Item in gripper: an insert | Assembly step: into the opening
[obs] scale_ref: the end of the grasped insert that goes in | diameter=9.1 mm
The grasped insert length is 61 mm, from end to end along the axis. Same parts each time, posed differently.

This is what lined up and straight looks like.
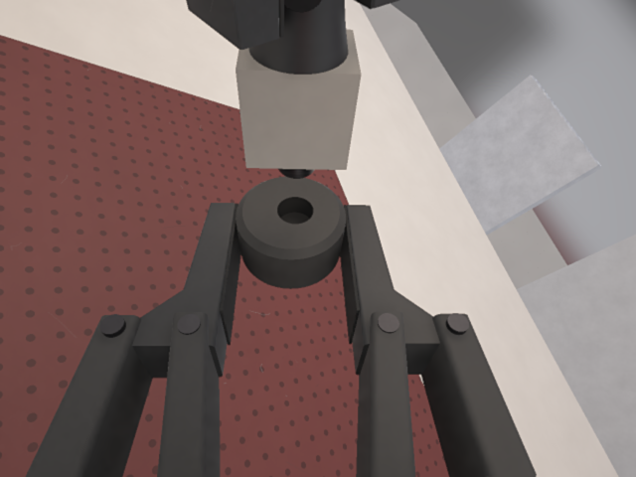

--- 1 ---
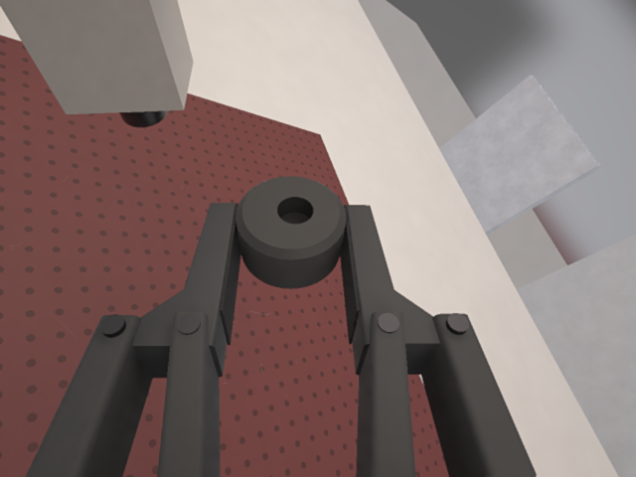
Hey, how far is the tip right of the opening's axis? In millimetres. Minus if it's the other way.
-30
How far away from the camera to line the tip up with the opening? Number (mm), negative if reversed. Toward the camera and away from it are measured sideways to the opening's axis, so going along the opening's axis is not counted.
-8
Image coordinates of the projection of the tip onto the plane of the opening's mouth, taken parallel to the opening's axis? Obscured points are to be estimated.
(175, 204)
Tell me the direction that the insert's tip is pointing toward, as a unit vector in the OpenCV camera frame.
[-0.01, 0.58, 0.81]

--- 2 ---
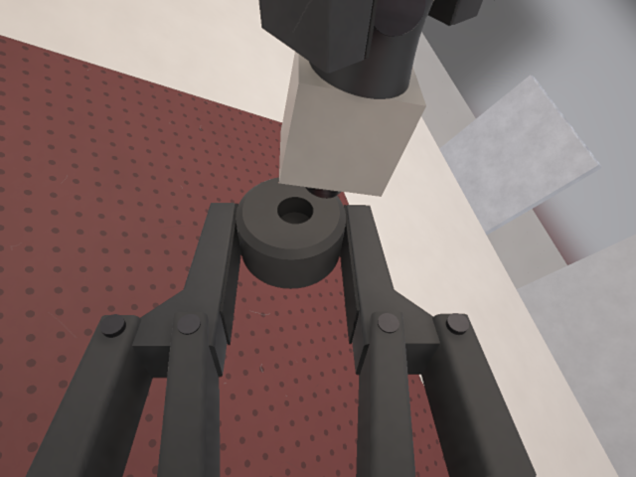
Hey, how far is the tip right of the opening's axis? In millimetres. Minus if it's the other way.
6
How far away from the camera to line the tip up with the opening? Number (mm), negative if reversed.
6
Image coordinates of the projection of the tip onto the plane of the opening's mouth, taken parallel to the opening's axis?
(318, 230)
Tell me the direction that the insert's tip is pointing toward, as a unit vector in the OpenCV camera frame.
[-0.22, 0.60, 0.77]

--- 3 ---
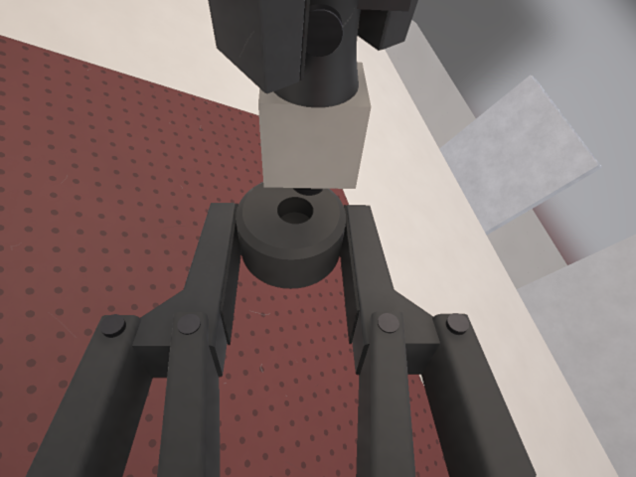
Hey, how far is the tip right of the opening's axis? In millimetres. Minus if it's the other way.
3
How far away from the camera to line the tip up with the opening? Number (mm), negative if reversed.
-2
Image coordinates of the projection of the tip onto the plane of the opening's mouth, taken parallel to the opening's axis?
(307, 204)
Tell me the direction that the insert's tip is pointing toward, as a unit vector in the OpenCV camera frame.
[-0.06, 0.61, 0.79]

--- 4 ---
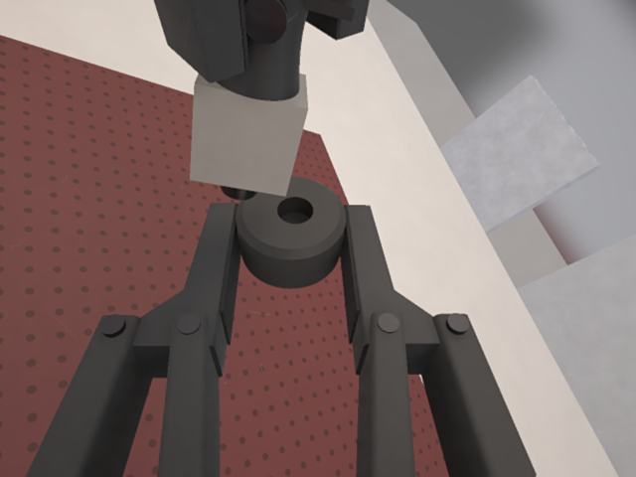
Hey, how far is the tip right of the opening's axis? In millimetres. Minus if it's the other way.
-14
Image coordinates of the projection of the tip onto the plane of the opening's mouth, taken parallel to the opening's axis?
(242, 211)
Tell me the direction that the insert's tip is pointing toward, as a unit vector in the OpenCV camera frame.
[-0.25, 0.70, 0.67]

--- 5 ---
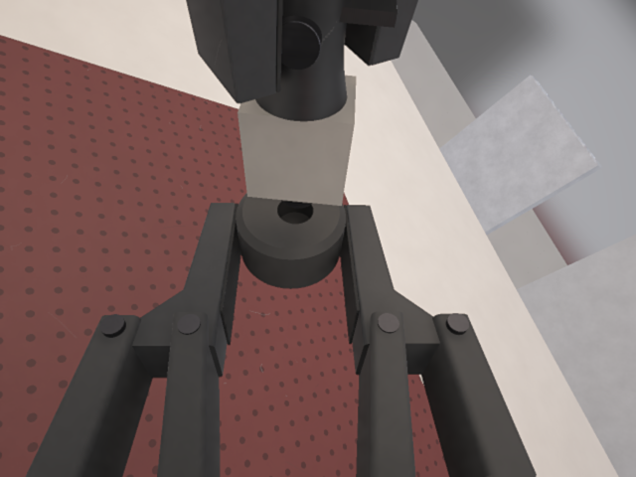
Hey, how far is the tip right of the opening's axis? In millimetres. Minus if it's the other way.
1
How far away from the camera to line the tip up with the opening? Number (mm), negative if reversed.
2
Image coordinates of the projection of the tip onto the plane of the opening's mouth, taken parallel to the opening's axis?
(297, 216)
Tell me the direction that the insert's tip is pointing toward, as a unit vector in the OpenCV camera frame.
[-0.06, 0.61, 0.79]

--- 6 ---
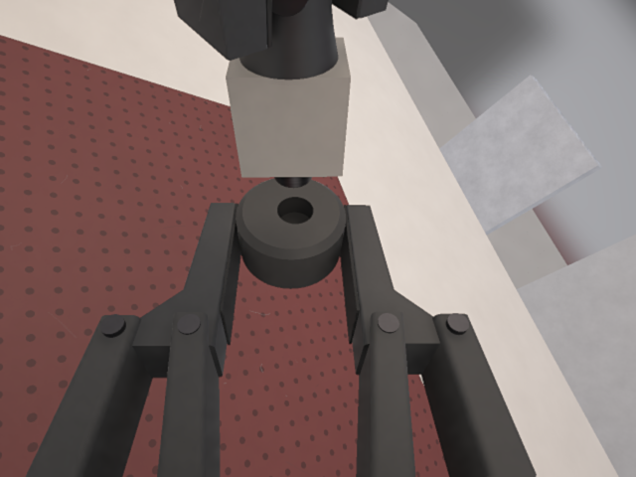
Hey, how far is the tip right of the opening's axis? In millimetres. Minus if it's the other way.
-1
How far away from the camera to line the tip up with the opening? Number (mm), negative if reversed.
2
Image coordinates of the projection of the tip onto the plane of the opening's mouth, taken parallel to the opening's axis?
(292, 215)
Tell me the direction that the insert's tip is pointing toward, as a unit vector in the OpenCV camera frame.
[-0.02, 0.66, 0.76]
